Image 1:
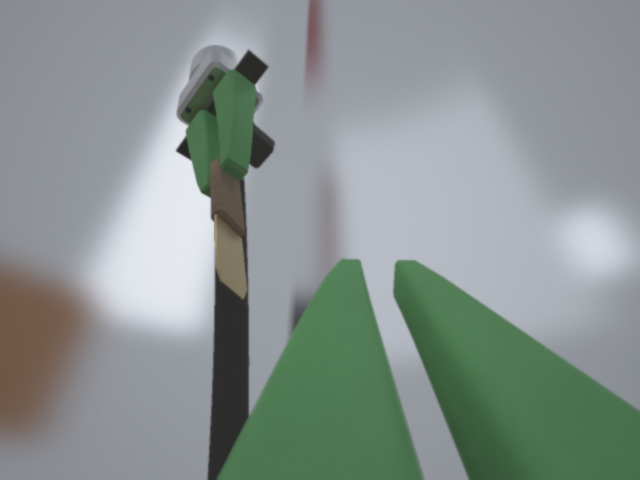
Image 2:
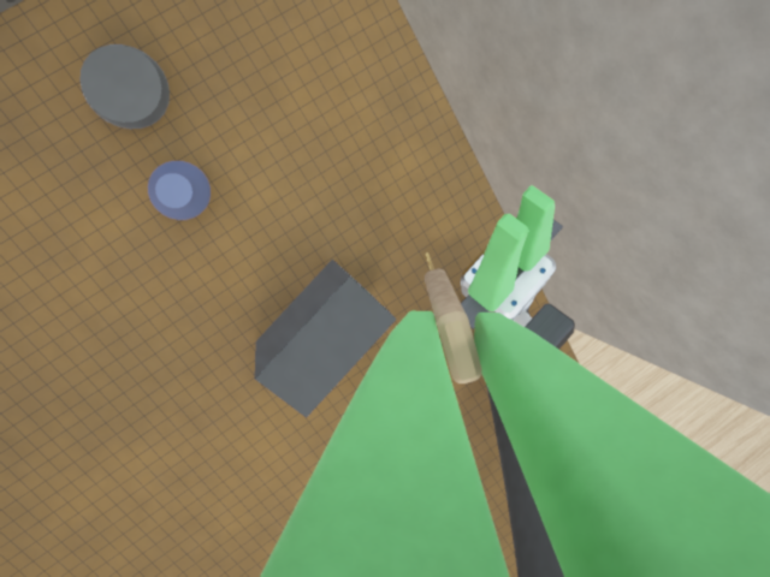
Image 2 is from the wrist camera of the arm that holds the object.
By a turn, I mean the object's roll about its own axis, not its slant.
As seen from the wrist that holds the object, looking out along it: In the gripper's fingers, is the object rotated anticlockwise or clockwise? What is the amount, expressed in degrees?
17.5° anticlockwise
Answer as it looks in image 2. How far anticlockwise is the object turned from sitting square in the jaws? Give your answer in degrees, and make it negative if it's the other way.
+17.5
